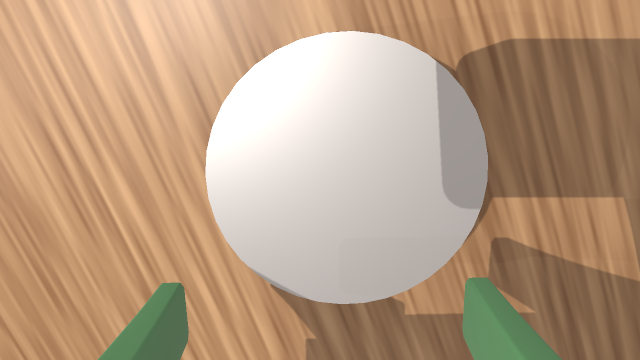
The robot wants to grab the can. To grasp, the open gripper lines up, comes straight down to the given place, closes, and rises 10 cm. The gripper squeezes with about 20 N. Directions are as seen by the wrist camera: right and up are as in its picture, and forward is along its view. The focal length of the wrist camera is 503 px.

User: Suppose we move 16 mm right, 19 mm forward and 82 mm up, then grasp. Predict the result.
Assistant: A finger catches its edge, and pushes it aside.

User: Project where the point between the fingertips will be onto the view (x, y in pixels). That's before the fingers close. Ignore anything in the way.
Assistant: (378, 20)

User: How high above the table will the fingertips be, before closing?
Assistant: 22 mm

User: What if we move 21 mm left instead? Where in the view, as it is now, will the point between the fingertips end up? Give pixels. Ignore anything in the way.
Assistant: (246, 308)
